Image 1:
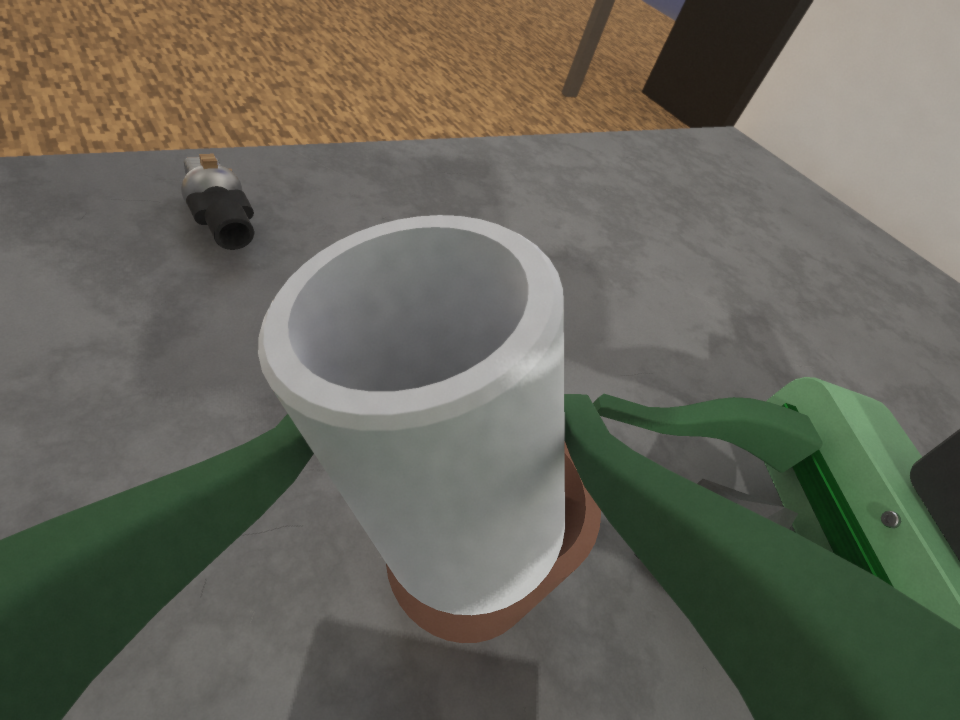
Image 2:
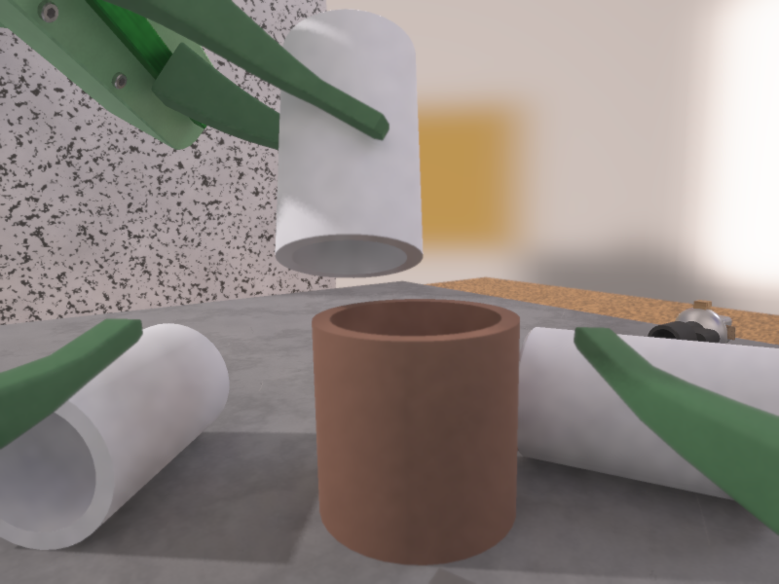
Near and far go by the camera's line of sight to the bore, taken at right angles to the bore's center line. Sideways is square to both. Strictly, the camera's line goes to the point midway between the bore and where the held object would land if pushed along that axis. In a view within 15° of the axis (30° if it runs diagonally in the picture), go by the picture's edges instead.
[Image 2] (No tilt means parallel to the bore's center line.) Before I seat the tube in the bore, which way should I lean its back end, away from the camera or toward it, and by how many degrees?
Toward the camera, by 22 degrees.

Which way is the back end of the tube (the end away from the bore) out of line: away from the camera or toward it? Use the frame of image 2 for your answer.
Away from the camera

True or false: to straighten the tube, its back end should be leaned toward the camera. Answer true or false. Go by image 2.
true

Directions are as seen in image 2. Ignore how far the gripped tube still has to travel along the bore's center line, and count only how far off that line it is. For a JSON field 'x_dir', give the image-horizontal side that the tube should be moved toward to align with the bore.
right

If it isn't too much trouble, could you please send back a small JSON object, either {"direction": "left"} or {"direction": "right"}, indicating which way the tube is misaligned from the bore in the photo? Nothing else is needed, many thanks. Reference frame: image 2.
{"direction": "left"}

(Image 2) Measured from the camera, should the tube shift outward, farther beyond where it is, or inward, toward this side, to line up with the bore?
Inward

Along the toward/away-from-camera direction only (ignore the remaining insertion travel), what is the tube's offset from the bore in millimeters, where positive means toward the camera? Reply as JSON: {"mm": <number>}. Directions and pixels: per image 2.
{"mm": -13}
